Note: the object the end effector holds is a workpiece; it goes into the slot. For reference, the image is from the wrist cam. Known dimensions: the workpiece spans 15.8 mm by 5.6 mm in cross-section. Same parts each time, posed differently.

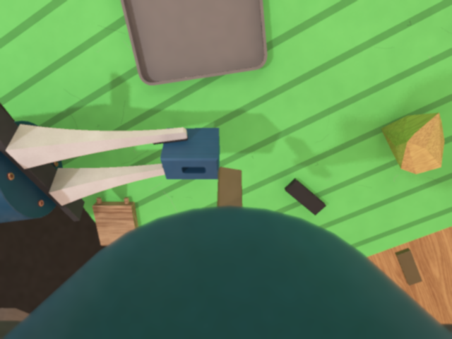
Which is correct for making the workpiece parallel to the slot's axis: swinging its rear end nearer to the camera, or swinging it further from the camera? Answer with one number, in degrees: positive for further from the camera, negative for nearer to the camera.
-6
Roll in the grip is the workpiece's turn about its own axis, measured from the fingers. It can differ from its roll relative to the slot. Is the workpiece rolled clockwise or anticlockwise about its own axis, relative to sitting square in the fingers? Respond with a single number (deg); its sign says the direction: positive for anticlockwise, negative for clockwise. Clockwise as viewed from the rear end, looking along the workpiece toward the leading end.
-16
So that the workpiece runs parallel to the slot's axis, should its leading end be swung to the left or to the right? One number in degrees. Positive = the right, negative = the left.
0

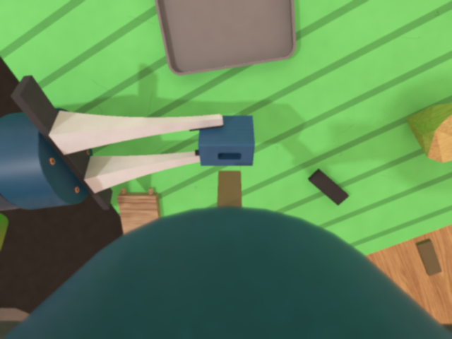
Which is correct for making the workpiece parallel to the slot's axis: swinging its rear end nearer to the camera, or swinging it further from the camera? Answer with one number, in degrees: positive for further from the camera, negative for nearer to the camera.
0
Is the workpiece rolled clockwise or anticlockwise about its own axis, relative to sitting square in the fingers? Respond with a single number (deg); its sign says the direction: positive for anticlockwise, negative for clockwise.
0
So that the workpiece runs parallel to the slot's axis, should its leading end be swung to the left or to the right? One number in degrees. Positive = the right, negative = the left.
0

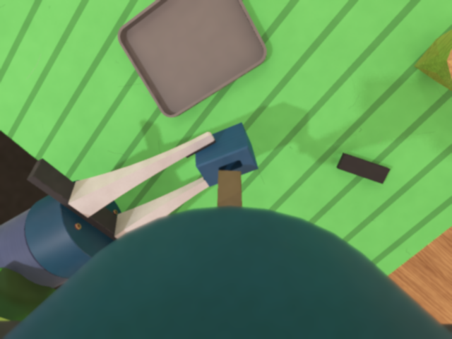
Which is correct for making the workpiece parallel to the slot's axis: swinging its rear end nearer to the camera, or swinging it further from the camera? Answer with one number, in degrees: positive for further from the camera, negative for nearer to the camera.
-9
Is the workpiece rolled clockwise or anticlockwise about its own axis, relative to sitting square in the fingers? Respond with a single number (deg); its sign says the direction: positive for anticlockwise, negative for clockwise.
-3
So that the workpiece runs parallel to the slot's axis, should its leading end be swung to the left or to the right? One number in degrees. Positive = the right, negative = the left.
-7

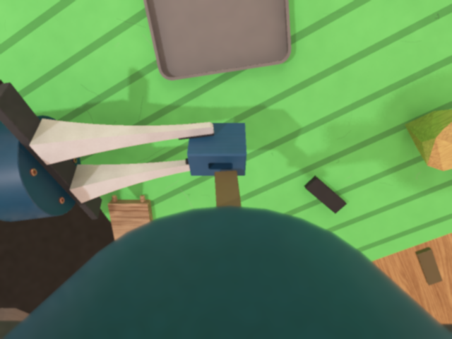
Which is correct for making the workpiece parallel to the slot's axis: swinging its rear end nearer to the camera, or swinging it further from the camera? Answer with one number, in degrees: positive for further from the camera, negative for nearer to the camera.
+1
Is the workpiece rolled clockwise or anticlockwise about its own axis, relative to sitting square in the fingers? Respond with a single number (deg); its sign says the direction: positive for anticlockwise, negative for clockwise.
0
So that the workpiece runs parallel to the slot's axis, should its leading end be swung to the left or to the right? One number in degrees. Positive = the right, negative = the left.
+5

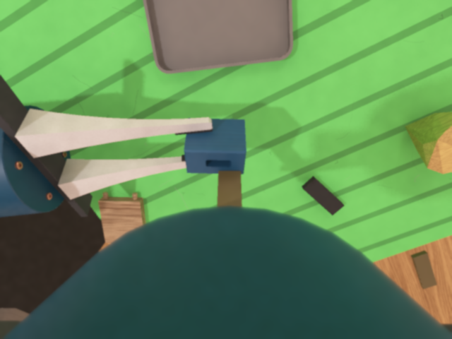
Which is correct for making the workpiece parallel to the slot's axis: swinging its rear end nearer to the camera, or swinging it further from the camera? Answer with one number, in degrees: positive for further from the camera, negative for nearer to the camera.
0
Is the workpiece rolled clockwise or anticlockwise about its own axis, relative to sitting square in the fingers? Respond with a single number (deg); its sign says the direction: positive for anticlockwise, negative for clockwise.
0
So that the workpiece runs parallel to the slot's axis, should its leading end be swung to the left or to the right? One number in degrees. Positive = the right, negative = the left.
0

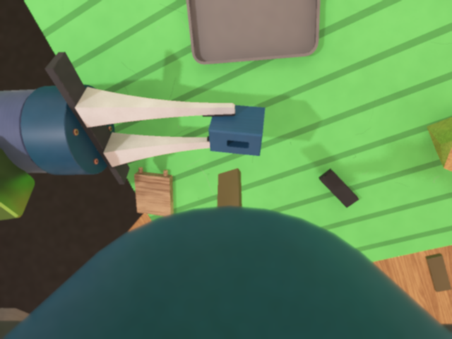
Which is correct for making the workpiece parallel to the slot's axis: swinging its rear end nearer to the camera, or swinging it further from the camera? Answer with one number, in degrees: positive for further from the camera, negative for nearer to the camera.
+2
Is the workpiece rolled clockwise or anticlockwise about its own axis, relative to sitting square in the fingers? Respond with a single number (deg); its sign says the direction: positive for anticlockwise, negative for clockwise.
+26
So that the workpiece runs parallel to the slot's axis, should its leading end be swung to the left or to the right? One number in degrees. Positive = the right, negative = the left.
+8

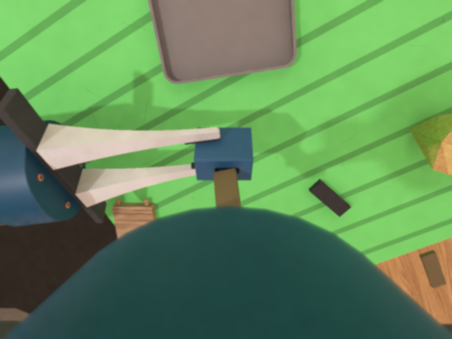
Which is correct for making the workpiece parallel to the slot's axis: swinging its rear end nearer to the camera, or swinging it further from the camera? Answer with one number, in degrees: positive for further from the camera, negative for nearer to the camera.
-2
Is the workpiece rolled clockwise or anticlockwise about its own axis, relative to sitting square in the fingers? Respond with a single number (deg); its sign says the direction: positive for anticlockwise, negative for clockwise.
+12
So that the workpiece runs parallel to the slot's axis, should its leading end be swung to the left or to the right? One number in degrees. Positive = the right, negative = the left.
+6

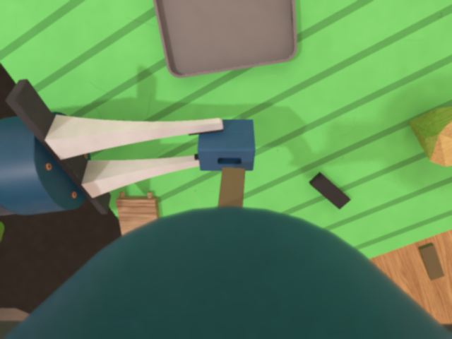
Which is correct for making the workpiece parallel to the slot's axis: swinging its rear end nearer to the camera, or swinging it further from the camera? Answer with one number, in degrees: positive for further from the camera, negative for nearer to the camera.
-8
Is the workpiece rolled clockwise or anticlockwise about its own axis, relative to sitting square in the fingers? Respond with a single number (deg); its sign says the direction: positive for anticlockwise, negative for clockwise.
+2
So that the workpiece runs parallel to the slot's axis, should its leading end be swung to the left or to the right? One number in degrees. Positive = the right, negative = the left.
-5
